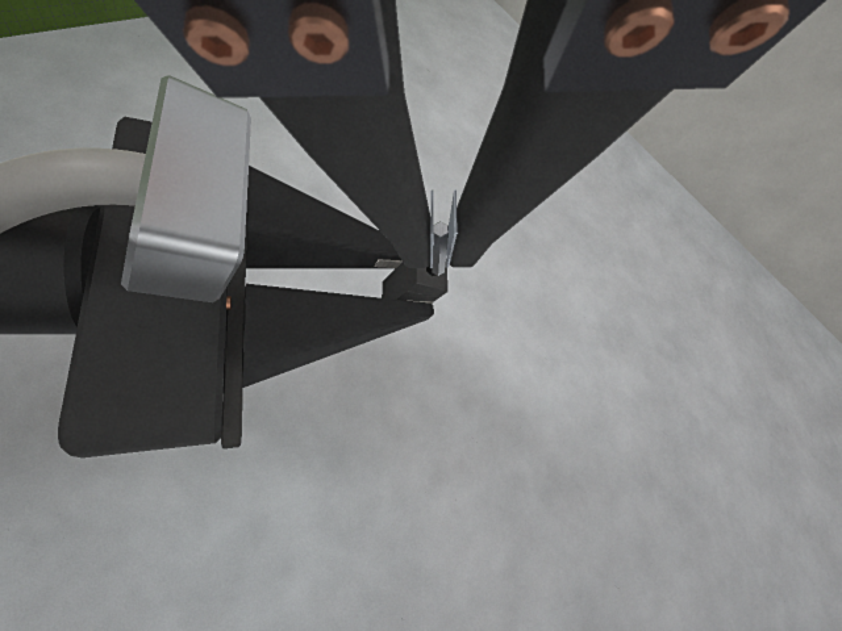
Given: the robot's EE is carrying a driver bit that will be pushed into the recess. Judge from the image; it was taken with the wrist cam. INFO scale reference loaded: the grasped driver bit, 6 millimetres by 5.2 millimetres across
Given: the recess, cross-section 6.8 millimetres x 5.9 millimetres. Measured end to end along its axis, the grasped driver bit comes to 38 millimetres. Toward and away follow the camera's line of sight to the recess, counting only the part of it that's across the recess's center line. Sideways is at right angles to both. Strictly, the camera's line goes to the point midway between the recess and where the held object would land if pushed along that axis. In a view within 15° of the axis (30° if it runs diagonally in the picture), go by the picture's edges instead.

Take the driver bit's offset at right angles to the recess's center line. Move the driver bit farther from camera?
Yes
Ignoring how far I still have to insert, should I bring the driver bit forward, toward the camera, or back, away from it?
I should bring it back.
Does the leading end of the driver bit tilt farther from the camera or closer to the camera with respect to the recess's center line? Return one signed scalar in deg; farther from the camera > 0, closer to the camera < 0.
+30
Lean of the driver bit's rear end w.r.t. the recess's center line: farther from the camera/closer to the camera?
Closer
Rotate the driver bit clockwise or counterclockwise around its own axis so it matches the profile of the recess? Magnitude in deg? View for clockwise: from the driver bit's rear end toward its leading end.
Hard to tell from this view: somewhere between 18° clockwise and 14° counterclockwise. A closer look or another angle would help.
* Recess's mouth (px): (432, 269)
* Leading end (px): (438, 269)
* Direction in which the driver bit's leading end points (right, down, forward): [0.03, 0.25, 0.97]
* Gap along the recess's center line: 11.2 mm
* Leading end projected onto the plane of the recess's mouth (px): (424, 280)
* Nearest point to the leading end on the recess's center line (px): (446, 258)
